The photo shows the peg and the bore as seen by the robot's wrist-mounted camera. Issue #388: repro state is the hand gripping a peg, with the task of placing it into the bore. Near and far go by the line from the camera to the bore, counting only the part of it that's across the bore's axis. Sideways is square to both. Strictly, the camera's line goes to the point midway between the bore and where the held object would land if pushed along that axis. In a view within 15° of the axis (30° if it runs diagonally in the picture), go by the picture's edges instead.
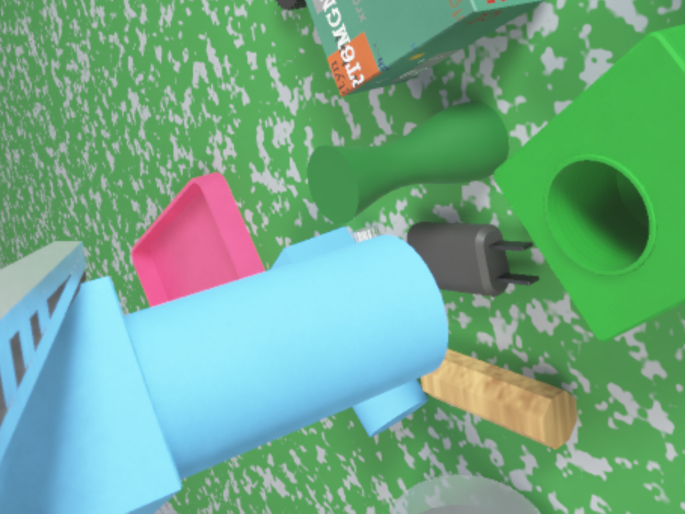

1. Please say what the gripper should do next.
Swing the peg's rear end 4° toward the bottom of the picture and 7° toward the viewer, pivoting on its tip. Move the peg 0.0010 m away from the viewer. Then slide it straight in.
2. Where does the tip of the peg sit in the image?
(401, 304)
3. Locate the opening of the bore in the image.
(595, 216)
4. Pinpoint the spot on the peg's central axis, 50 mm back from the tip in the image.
(185, 384)
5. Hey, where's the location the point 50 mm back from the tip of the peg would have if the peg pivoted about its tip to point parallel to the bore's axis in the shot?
(200, 396)
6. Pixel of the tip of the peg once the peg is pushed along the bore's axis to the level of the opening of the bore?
(598, 214)
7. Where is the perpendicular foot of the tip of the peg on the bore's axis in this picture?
(399, 305)
